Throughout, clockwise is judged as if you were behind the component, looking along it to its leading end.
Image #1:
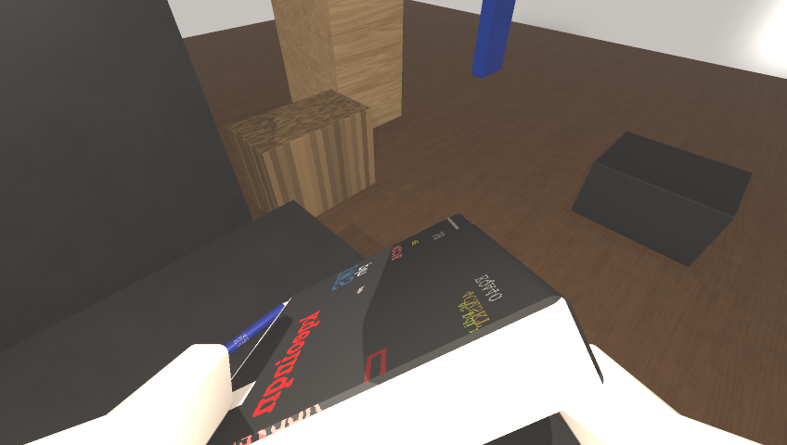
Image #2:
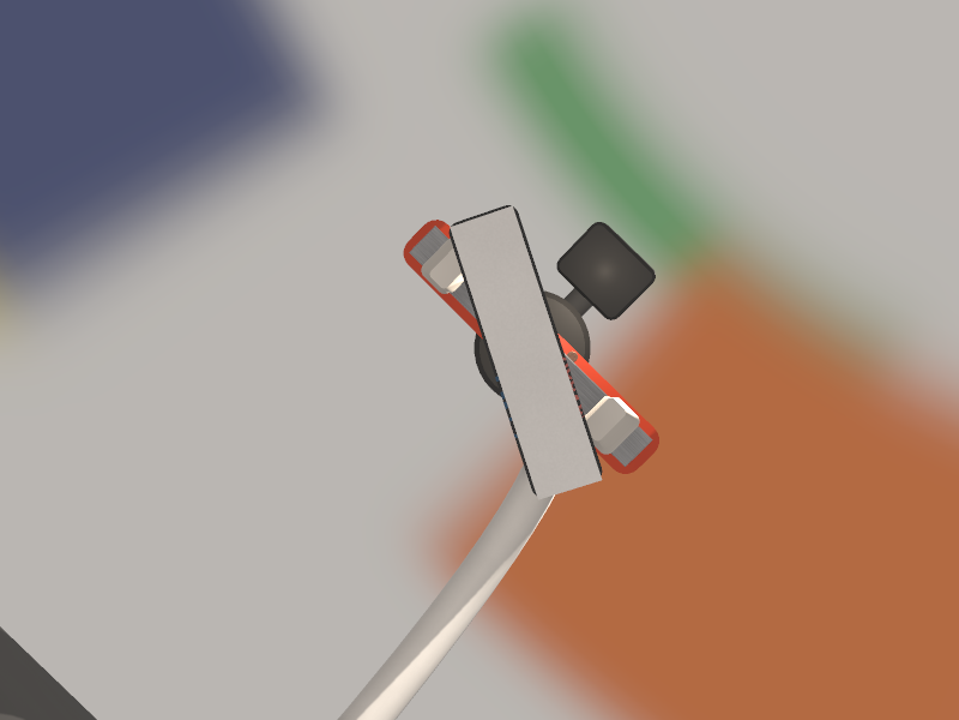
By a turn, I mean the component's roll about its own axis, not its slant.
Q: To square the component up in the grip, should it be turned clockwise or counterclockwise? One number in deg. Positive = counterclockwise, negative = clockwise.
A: -27.2
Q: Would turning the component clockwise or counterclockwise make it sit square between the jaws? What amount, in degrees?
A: 27.2 degrees clockwise
